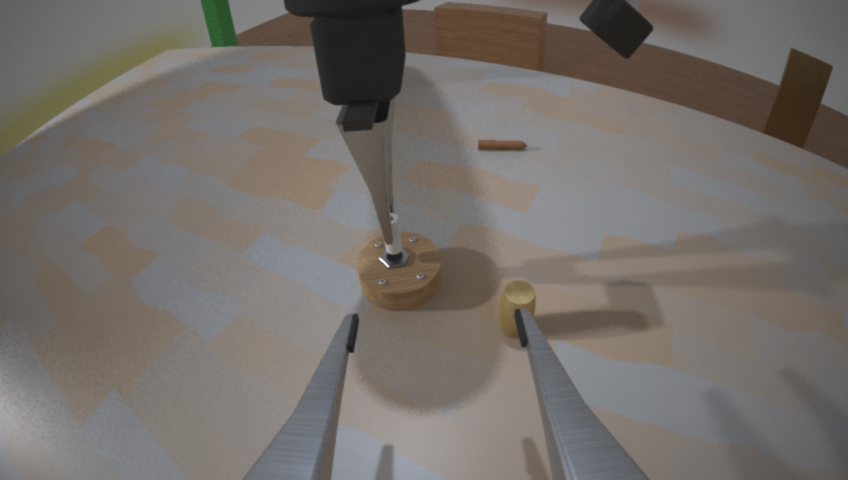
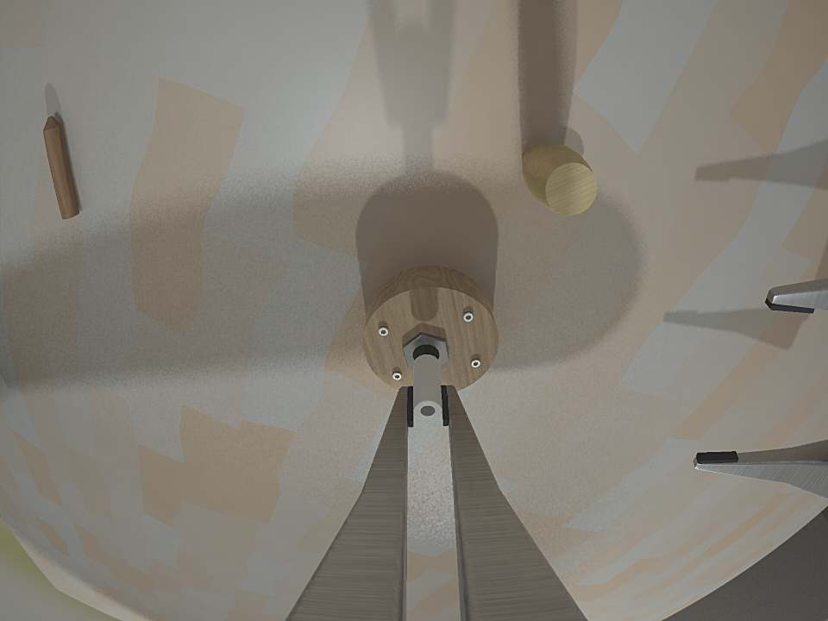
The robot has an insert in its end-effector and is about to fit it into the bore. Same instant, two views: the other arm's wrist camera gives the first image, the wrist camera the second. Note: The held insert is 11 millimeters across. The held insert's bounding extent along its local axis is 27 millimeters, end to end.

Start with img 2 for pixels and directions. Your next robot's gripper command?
It's lined up and straight, so guide it straight in.

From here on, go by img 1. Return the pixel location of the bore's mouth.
[394, 255]

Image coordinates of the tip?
[394, 248]

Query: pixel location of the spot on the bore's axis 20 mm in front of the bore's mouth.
[391, 234]

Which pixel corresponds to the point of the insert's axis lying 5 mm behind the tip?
[393, 243]

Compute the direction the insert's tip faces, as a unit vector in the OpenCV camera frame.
[0.05, 0.72, 0.69]

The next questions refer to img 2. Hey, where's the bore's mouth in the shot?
[426, 355]

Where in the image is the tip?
[426, 364]

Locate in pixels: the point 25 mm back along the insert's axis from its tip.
[427, 406]

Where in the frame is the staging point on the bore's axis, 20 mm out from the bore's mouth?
[427, 386]

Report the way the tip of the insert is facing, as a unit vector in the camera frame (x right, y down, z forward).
[0.00, -0.53, 0.85]

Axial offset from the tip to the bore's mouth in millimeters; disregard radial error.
7.0 mm

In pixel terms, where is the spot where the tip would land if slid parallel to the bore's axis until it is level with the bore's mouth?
[426, 354]

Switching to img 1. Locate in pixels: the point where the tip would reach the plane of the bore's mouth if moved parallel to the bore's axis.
[395, 255]
